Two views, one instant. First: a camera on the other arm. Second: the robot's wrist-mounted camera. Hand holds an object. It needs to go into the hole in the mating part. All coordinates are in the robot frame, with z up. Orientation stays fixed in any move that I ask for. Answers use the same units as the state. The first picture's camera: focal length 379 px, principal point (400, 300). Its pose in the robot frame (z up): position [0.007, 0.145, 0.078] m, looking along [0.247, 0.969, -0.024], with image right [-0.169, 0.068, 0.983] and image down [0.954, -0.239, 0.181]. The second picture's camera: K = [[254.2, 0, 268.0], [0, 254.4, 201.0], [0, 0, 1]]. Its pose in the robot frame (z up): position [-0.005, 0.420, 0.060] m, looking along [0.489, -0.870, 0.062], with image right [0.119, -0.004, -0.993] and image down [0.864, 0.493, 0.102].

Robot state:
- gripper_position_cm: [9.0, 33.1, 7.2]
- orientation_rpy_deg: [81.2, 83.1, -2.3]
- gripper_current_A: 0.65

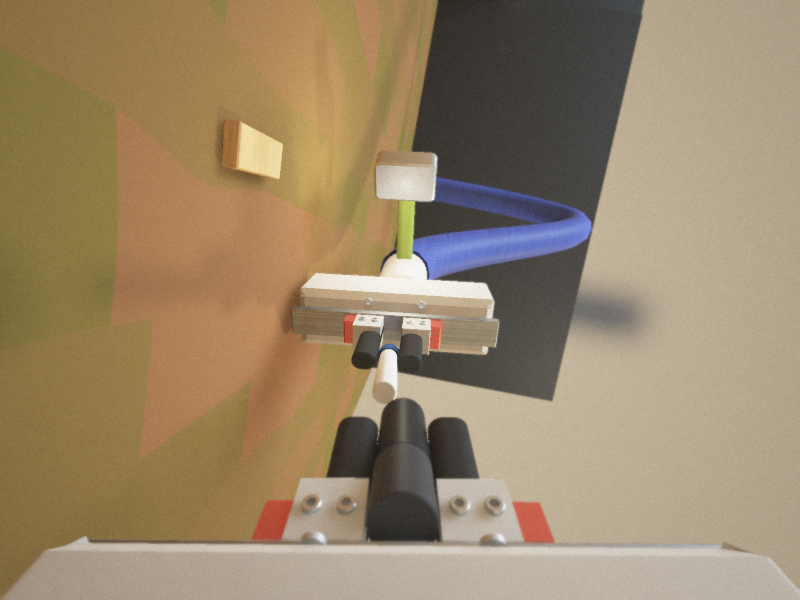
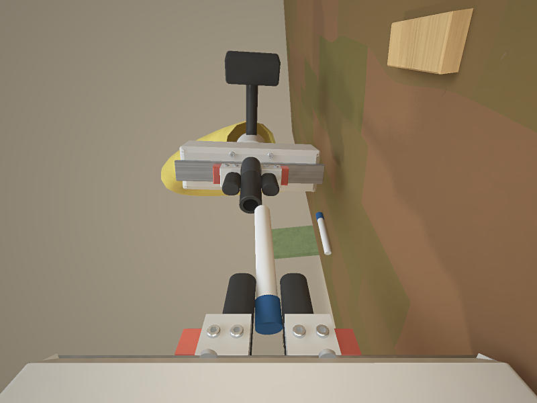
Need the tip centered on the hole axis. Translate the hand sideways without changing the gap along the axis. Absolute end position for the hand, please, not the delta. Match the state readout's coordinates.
[9.4, 33.1, 8.0]
